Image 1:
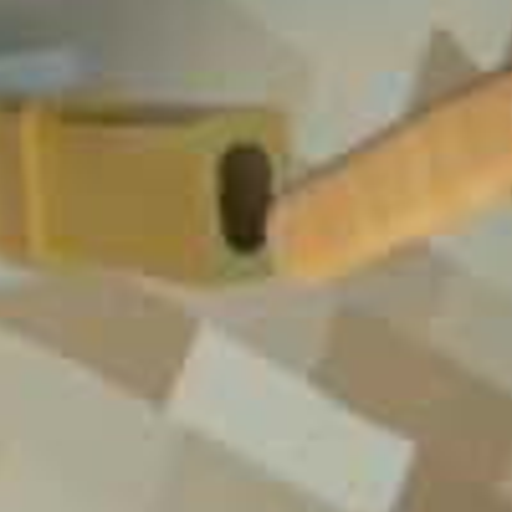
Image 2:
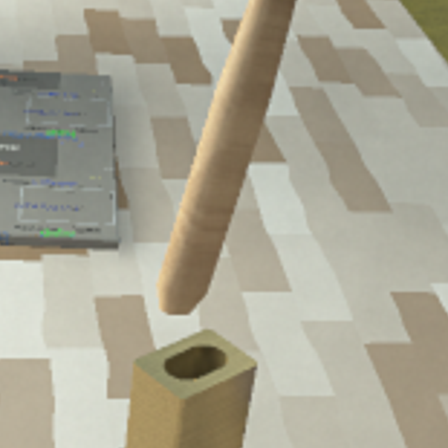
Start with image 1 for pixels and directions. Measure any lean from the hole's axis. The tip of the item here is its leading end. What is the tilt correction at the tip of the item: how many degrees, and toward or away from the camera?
9° toward the camera
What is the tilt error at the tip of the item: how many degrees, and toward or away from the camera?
9° away from the camera
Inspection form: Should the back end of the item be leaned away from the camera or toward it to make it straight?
The back end should be leaned 9° away from the camera.
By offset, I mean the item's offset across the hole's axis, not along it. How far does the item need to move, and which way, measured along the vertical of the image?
4.3 mm toward the top
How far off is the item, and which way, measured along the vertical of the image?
4.3 mm toward the bottom
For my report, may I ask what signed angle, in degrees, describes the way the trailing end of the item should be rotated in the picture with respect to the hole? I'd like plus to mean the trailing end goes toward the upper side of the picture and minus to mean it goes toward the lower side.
-17°
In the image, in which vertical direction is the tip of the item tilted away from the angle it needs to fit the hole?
Down
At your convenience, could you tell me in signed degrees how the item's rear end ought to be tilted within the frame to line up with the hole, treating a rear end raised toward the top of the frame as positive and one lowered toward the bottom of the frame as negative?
-17°
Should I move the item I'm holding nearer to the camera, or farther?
I should move it farther.
